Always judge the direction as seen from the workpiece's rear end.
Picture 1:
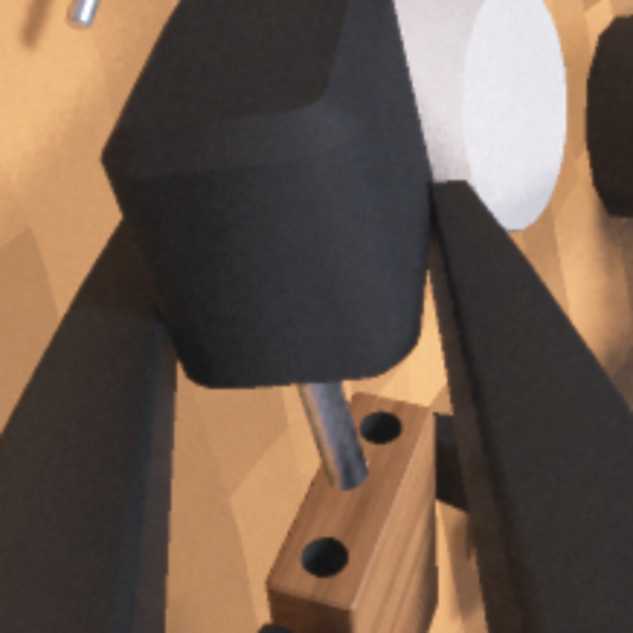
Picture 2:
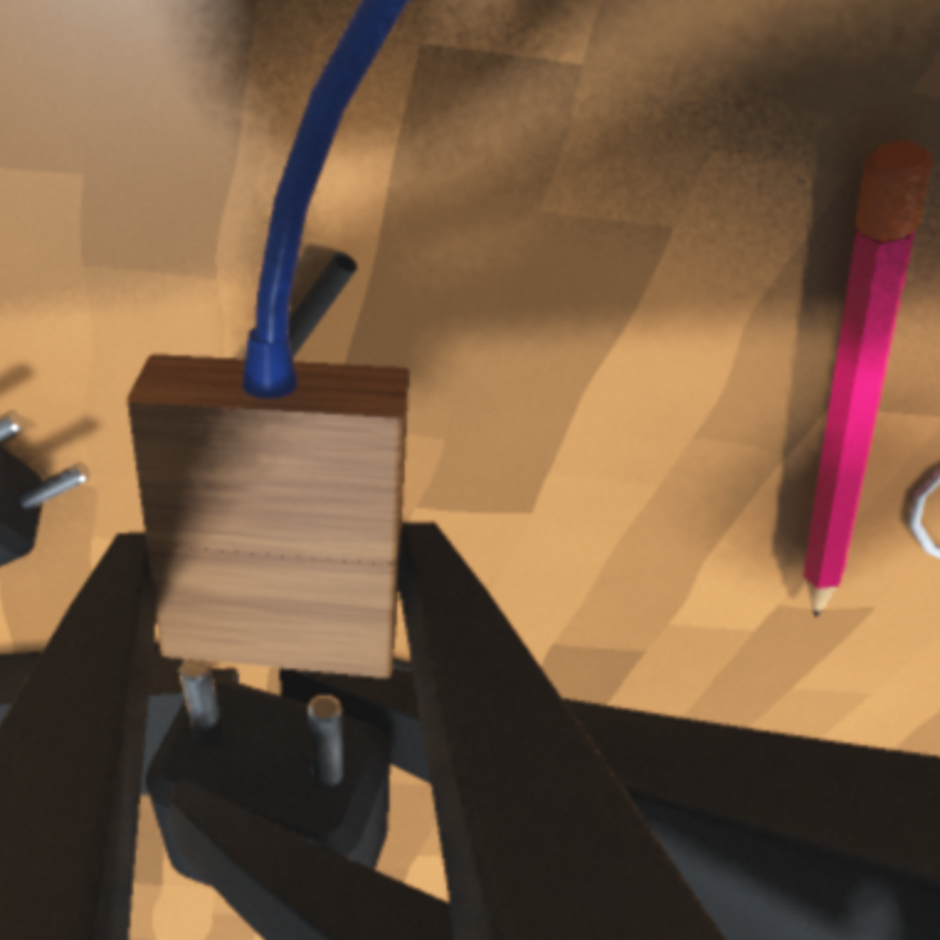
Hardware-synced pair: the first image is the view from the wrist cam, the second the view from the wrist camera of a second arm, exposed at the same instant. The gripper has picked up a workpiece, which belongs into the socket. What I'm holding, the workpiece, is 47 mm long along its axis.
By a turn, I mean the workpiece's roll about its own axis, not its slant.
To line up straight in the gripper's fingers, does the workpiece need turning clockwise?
no
